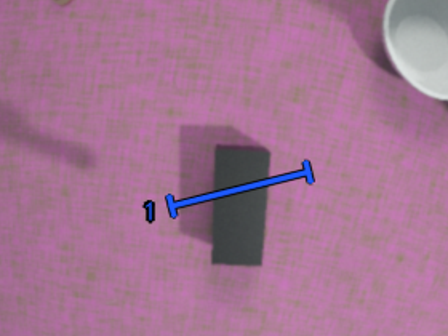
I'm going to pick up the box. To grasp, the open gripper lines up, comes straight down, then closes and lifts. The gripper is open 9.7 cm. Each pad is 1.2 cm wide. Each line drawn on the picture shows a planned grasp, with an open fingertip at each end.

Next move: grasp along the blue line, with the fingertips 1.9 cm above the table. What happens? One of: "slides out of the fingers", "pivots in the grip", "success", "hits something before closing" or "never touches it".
success
